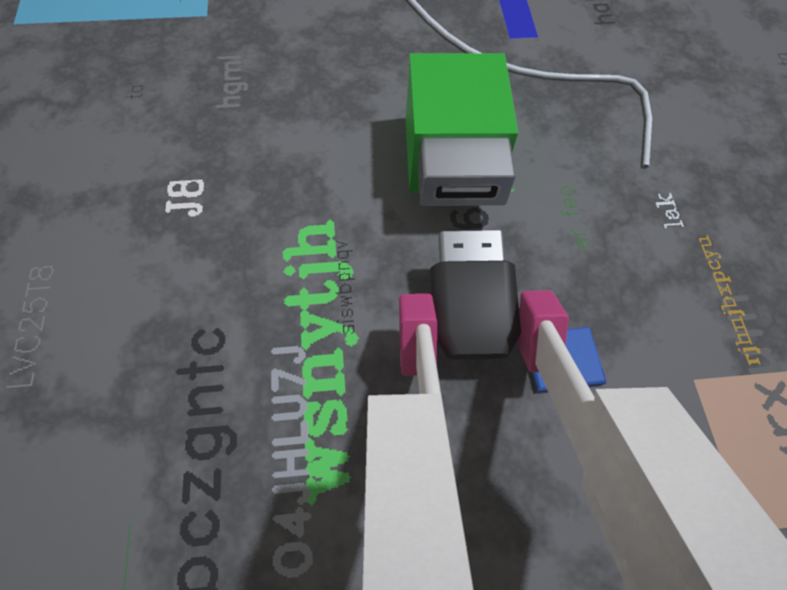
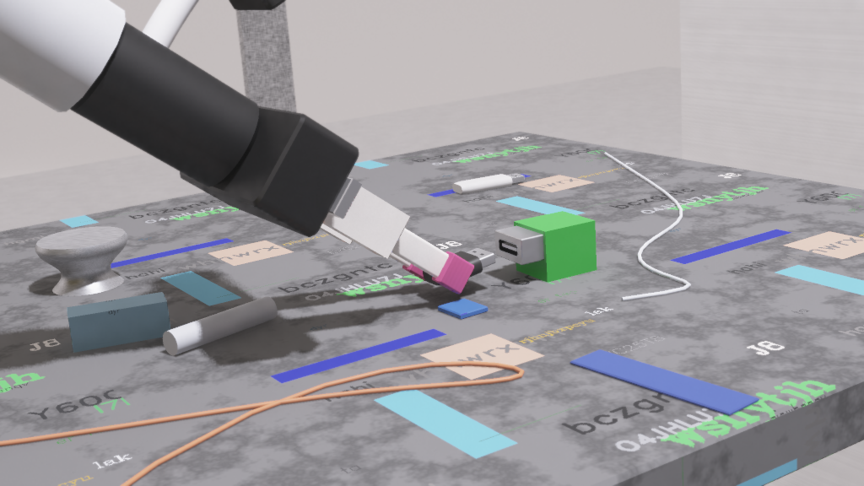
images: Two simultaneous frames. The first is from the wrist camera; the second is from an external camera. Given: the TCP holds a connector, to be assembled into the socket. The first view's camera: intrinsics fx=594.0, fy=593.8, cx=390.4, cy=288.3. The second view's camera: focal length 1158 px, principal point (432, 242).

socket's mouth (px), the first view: (466, 191)
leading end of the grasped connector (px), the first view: (470, 234)
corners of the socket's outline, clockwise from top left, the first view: (436, 185), (499, 185), (495, 198), (434, 198)
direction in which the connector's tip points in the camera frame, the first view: [-0.02, -0.95, 0.32]
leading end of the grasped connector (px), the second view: (486, 255)
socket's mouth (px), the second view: (508, 247)
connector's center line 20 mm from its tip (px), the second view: (455, 268)
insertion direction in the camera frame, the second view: [0.87, -0.19, 0.46]
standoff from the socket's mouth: 13.9 mm
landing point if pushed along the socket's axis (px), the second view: (508, 250)
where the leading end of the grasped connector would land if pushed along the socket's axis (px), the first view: (465, 195)
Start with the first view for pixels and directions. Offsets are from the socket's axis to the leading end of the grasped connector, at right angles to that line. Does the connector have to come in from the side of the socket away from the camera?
Yes
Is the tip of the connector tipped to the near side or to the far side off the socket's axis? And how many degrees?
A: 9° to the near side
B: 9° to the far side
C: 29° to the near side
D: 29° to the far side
A
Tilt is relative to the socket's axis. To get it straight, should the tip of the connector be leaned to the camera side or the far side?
Lean it 9° to the far side.
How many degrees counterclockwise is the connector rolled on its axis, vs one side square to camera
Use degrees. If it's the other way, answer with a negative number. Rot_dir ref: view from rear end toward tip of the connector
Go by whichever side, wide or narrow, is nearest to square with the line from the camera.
-9
